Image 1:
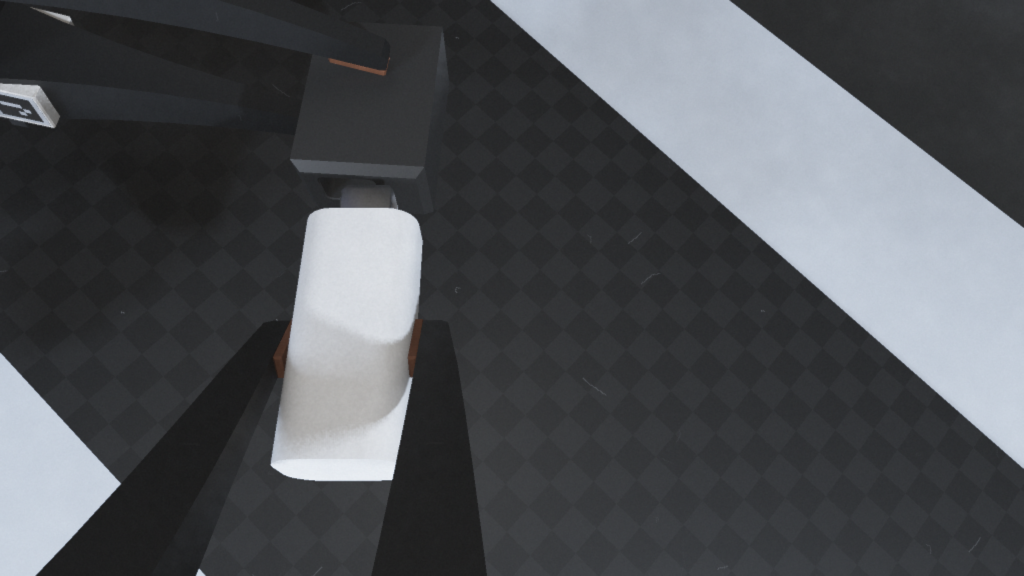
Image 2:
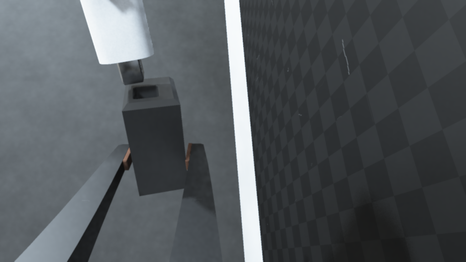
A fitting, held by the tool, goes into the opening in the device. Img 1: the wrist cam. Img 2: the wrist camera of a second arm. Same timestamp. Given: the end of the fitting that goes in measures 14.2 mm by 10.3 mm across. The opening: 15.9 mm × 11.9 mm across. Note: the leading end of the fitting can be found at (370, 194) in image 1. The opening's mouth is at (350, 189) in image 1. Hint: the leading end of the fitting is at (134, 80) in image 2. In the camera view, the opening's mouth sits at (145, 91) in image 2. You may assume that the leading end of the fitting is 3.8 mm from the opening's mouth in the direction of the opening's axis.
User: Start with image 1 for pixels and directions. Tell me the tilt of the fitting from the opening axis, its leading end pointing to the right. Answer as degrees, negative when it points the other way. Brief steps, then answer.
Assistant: Leading end at (370, 194)
50 mm back along its center line: (353, 365)
If it were straight, that would be at (342, 369)
The difference has a component of 9.1 px to the right
At about 4.14 px/mm, that's 9.1 / 4.14 = 2.2 mm
Its tail end leans asin(2.2 / 50) = 3° that way, so its leading end points to the left
So: -3
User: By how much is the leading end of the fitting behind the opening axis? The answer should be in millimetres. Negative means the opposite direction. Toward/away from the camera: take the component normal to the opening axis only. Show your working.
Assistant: Image 1: leading end at (370, 194), opening at (350, 189)
Image 2: leading end at (134, 80), opening at (145, 91)
Let g be the gap along the axis, d the offset away from image 1's camera, and s the offset to the right in image 1
s ≈ 5.8 mm
In image 1 it looks 0.1 mm out along the axis: 0.88 g + 0.47 d - 0.01 s = 0.1
In image 2 it looks -4.6 mm across the axis (right is positive): 0.95 d + 0.32 s = -4.6
Solving: g = 3.8 mm, d = -6.8 mm
So: -6.8
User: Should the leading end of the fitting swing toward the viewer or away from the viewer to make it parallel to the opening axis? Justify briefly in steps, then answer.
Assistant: If it were straight, the fitting would be seen about 62° from end-on
It's seen about 56° from end-on
Its tail end leans 62 - 56 = 6° toward the viewer, so its leading end points away from the viewer
So: Toward
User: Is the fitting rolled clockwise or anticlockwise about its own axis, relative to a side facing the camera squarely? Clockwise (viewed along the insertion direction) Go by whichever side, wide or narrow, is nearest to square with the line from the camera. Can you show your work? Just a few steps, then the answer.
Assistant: Across its leading end, its midline runs from (348, 194) to (393, 194)
Square to the camera, that would run from (347, 191) to (393, 197)
So it's rolled about 13° anticlockwise
So: Anticlockwise
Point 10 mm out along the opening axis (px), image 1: (344, 221)
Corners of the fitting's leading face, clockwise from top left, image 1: (344, 185), (390, 185), (395, 203), (351, 203)
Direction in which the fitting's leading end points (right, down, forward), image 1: [0.00, -0.90, 0.44]
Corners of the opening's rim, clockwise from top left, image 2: (133, 87), (157, 85), (159, 96), (132, 99)
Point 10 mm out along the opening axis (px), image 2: (142, 71)
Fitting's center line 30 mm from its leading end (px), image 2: (117, 16)
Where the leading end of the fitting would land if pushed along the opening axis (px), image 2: (135, 87)
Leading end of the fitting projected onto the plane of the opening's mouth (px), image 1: (372, 182)
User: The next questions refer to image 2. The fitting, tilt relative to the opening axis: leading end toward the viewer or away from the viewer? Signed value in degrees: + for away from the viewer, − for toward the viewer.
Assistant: -4
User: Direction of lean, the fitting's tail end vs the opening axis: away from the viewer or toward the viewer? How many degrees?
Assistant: Away, 4 deg
